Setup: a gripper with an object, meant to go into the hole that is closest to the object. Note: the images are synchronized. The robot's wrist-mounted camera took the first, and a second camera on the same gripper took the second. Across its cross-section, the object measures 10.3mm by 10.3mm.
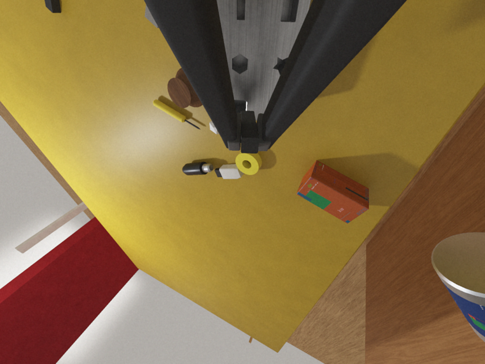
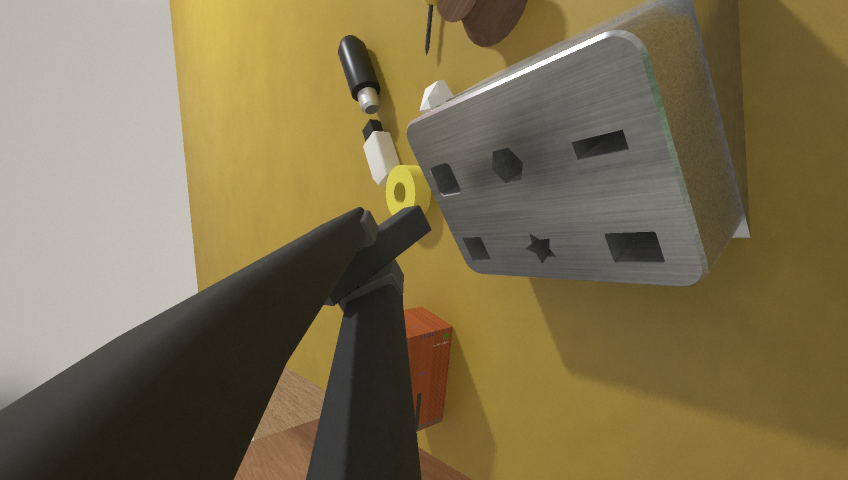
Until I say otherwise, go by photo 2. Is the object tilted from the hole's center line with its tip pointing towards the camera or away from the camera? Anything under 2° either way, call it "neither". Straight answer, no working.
Away
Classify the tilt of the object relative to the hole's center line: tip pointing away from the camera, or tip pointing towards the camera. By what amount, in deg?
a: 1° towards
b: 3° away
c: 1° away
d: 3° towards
b
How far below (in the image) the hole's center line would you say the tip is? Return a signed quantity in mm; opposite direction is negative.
6.1
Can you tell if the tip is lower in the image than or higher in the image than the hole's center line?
Lower
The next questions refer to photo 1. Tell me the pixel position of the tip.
[247, 117]
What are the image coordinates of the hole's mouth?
[239, 107]
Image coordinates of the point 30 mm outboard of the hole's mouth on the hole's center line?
[238, 124]
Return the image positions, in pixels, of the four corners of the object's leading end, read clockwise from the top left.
[240, 110], [254, 110], [253, 124], [240, 123]
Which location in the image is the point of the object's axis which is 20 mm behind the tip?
[248, 128]
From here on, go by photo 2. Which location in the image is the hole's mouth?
[444, 180]
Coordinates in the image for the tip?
[416, 219]
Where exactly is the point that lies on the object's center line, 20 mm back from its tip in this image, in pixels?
[376, 249]
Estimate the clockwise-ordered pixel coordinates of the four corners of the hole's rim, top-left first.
[428, 168], [448, 163], [461, 192], [441, 195]
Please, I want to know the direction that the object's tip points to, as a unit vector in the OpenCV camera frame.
[0.65, -0.52, 0.55]
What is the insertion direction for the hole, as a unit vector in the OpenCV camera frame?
[0.69, -0.51, 0.50]
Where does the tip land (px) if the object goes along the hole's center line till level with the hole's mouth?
[451, 195]
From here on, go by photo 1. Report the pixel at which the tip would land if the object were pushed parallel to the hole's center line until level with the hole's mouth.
[246, 107]
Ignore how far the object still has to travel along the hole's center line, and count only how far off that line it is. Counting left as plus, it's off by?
-6.2 mm
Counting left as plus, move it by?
6.2 mm
